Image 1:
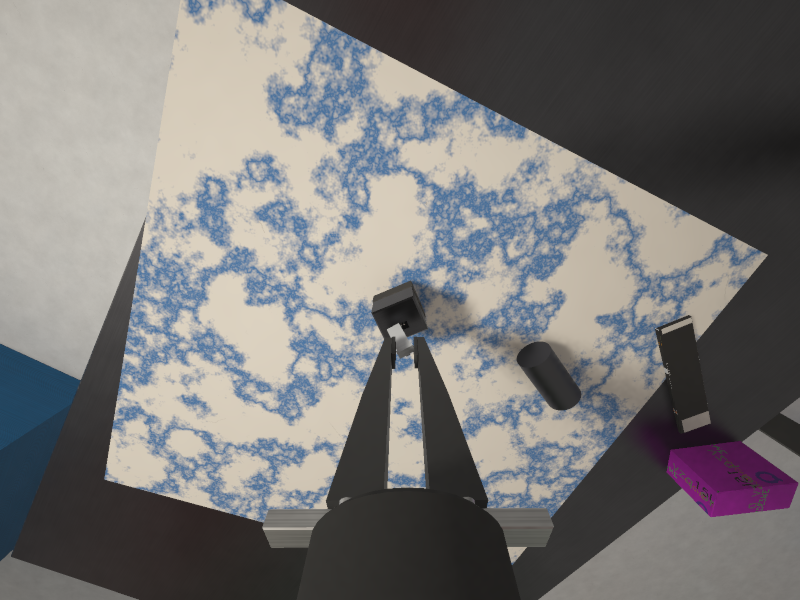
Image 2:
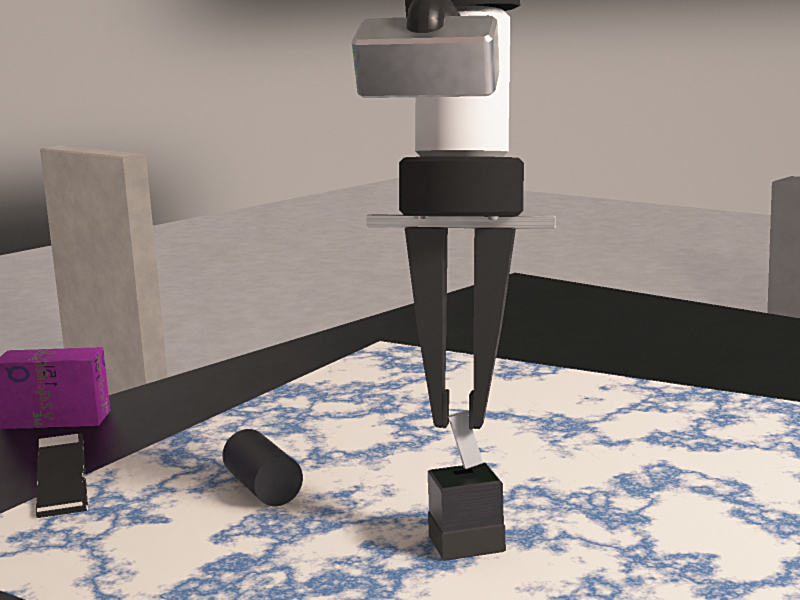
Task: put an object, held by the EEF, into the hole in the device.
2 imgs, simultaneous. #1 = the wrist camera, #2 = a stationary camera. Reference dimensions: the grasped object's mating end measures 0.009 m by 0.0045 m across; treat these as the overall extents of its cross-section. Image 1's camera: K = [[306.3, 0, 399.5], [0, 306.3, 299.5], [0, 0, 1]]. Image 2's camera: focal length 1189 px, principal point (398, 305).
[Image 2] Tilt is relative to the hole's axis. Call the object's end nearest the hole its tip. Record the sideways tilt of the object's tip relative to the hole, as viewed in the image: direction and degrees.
Right, 15°
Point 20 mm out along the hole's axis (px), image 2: (461, 433)
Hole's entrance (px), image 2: (463, 471)
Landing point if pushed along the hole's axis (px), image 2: (473, 472)
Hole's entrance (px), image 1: (401, 326)
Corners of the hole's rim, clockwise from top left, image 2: (452, 471), (471, 468), (474, 472), (455, 475)
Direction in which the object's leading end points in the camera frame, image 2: [0.29, 0.95, 0.05]
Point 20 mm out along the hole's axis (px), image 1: (402, 340)
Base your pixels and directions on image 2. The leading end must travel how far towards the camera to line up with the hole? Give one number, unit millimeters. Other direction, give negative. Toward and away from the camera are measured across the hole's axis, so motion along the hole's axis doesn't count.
-1
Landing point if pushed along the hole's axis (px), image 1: (393, 326)
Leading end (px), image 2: (473, 465)
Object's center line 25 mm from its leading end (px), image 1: (405, 350)
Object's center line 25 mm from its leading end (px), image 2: (458, 416)
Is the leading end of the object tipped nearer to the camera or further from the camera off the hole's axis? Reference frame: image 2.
Nearer
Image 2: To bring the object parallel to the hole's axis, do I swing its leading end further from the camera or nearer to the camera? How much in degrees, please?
Further, 11°
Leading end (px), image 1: (393, 328)
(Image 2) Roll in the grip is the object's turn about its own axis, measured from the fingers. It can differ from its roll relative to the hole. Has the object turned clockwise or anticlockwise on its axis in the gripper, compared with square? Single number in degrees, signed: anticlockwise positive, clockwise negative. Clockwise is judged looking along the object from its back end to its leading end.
21
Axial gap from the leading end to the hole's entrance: 4 mm
